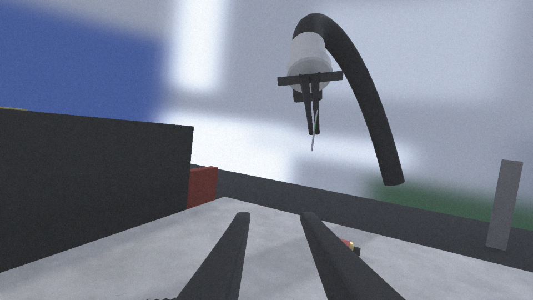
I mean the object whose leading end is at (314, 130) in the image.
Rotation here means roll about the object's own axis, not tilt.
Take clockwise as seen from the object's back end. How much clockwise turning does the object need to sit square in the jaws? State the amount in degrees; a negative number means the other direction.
10
